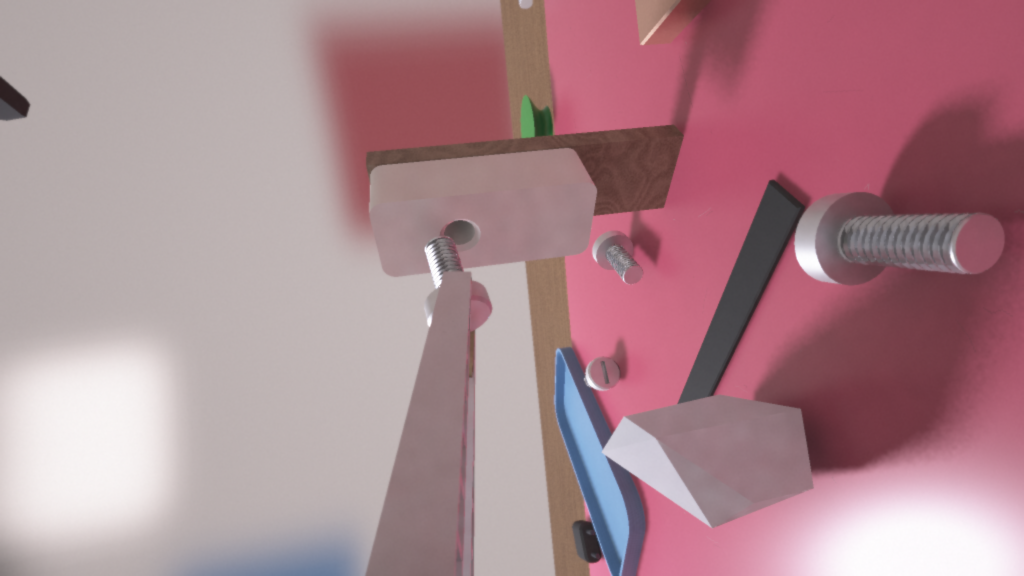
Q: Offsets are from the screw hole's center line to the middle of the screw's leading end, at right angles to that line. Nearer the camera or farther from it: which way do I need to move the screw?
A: Farther from it.

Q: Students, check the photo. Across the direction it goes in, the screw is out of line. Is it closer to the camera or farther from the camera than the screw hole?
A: Closer

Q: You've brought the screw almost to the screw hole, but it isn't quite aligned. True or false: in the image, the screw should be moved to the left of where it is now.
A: False

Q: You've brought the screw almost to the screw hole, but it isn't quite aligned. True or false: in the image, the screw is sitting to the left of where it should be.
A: True

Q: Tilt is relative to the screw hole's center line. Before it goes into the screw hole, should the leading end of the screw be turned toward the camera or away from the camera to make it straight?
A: away

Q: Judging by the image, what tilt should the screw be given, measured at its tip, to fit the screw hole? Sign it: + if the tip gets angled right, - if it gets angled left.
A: 6°

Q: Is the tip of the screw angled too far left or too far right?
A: Too far left

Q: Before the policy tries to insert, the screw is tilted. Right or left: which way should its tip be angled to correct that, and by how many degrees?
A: Right, 6 degrees
